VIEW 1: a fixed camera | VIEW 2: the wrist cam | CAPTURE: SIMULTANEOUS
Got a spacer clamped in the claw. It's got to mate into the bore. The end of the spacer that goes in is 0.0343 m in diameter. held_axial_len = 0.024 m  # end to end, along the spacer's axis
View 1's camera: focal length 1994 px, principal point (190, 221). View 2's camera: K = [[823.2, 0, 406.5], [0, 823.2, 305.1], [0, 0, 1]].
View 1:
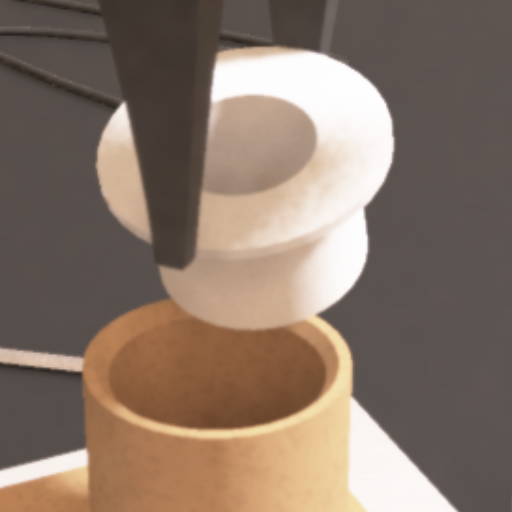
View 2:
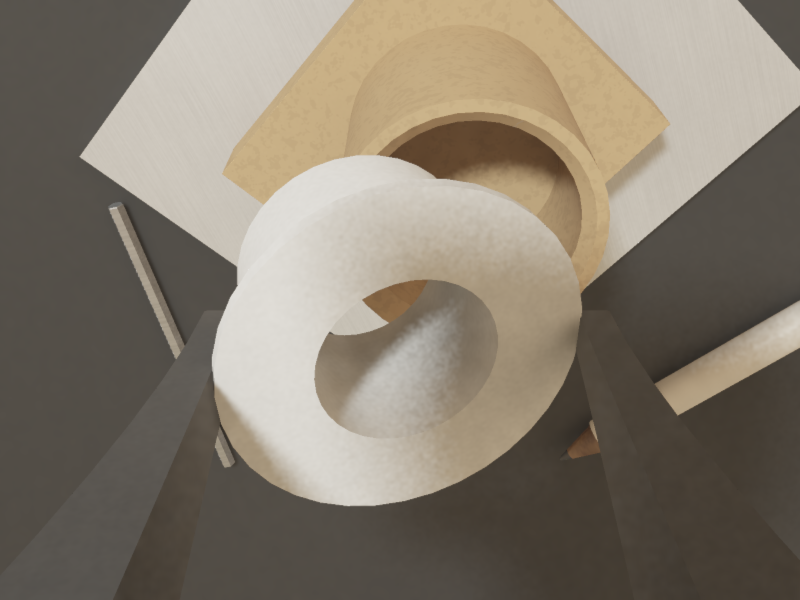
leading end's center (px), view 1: (262, 251)
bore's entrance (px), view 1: (216, 361)
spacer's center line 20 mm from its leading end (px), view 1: (246, 163)
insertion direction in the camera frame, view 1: [0.02, 0.88, 0.47]
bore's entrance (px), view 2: (471, 232)
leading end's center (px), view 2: (357, 267)
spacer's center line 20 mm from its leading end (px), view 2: (398, 344)
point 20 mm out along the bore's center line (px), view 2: (481, 301)
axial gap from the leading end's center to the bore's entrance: 1.1 cm
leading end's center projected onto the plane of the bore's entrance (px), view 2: (360, 230)
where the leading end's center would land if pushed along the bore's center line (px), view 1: (262, 311)

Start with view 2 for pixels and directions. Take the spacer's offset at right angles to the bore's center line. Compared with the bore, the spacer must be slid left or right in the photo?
Right

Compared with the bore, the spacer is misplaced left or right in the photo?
Left

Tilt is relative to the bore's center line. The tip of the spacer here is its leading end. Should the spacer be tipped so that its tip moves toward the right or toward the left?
Its tip should move toward the right.

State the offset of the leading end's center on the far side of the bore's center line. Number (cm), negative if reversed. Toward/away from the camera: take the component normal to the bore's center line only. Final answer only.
-0.1

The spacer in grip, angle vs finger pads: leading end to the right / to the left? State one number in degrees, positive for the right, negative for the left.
-18
